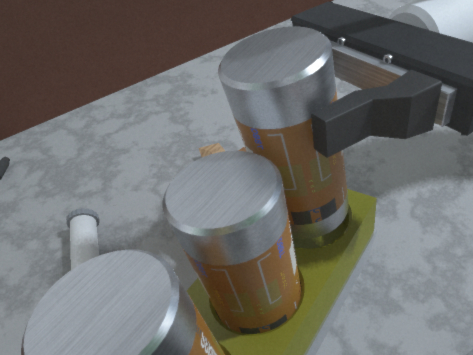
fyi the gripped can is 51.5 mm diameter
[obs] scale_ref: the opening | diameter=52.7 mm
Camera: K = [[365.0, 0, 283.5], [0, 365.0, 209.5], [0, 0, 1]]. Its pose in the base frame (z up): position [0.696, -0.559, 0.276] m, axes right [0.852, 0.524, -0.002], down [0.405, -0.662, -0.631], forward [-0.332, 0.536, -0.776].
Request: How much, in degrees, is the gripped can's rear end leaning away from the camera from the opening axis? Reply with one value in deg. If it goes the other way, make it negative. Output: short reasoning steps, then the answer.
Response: If it were straight, the gripped can would be seen about 44° from end-on
It's seen about 41° from end-on
Its rear end leans 44 - 41 = 3° toward the camera, so its leading end points away from the camera
Final answer: -3
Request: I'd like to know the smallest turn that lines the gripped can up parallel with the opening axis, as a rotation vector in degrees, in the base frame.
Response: [-5, 2, -1]
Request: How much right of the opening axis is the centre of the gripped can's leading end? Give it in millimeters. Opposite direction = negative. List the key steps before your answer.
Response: Leading end at [309, 208], opening at [309, 215]
Gap along the axis ≈ 9.1 mm
Pushed straight in, it lands at [310, 217]
Its miss has a component of 0.2 px right
Scale that way ≈ 1.48 px/mm
Offset = 0.2 / 1.48 = 0.1 mm
Final answer: 0.1
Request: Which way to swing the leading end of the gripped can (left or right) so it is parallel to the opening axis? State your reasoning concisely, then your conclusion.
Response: Leading end at [309, 208]
50 mm back along its center line: [295, 151]
If it were straight, that would be at [302, 147]
The difference has a component of 7.2 px left
At about 1.79 px/mm, that's 7.2 / 1.79 = 4.0 mm
Its rear end leans asin(4.0 / 50) = 5° that way, so its leading end points right
Final answer: left
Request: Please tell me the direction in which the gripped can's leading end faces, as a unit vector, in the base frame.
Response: [0.18, 0.09, -0.98]
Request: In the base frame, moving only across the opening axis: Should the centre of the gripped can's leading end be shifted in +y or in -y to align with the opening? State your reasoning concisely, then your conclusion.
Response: Move right ≈ -0.2 mm, along [0.82, 0.55, 0.12]
Move away from the camera ≈ 1.8 mm, along [-0.55, 0.83, -0.08]
y: -0.2 × 0.55 + 1.8 × 0.83 = 1.4 mm
Final answer: +y
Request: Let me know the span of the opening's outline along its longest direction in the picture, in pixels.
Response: 77 px
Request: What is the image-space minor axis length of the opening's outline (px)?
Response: 57 px
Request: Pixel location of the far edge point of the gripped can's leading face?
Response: [306, 183]
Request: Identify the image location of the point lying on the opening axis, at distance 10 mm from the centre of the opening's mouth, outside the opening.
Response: [308, 205]
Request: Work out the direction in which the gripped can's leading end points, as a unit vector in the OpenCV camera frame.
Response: [0.20, 0.63, 0.75]
